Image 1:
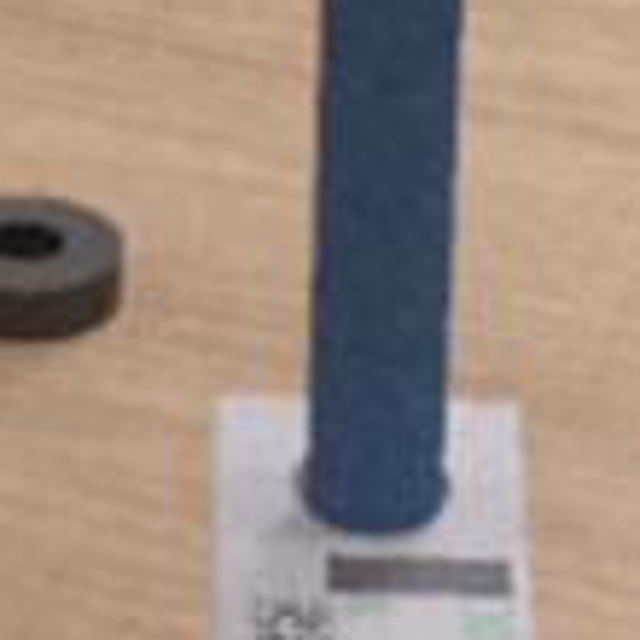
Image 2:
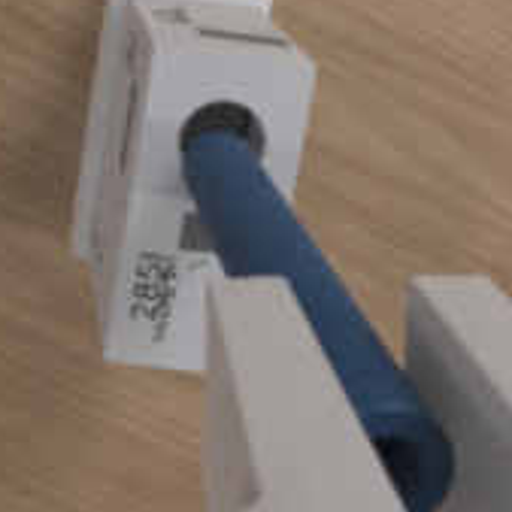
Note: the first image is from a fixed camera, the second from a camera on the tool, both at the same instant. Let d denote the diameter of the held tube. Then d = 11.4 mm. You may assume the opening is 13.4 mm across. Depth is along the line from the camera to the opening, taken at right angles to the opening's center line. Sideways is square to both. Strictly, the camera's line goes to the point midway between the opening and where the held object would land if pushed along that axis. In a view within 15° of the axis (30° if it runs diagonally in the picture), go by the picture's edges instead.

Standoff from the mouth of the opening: 0 mm

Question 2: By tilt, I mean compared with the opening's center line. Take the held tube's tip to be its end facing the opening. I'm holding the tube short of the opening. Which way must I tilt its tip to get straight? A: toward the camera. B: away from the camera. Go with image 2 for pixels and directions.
A

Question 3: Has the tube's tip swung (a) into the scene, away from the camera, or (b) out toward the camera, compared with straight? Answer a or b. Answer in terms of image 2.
a
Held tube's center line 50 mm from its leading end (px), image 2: (292, 301)
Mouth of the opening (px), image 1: (371, 483)
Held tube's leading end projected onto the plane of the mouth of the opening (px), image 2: (218, 167)

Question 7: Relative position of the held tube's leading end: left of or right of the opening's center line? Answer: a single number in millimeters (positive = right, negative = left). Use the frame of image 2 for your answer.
-2
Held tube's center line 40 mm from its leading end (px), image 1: (390, 46)
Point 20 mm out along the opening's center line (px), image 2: (247, 189)
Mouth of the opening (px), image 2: (222, 143)
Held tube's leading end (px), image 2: (218, 168)
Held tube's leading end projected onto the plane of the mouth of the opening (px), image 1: (373, 507)

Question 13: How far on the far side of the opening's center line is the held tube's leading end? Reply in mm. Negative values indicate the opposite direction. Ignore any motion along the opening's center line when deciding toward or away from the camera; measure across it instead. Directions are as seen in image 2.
3

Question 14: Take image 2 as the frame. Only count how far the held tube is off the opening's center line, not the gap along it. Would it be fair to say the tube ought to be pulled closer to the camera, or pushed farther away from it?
pulled
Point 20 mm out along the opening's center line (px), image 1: (382, 264)
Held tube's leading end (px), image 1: (373, 503)

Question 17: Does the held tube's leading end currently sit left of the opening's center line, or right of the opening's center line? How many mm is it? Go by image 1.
0 mm
